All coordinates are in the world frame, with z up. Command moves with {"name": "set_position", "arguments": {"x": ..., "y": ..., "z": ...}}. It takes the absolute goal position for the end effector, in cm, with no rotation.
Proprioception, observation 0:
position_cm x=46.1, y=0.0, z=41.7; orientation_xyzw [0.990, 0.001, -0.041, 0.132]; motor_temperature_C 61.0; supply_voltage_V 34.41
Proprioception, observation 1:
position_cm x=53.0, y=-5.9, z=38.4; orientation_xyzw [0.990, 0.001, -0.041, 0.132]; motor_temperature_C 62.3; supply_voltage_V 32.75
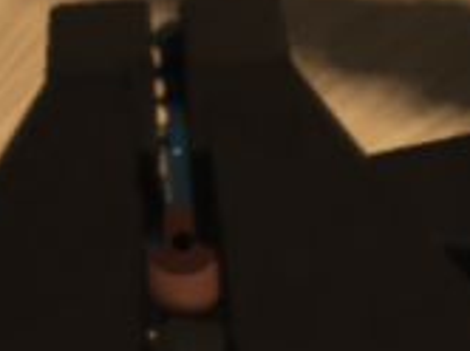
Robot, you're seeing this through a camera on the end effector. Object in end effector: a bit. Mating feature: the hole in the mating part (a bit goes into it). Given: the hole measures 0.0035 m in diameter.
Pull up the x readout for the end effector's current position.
53.0

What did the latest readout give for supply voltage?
32.75 V
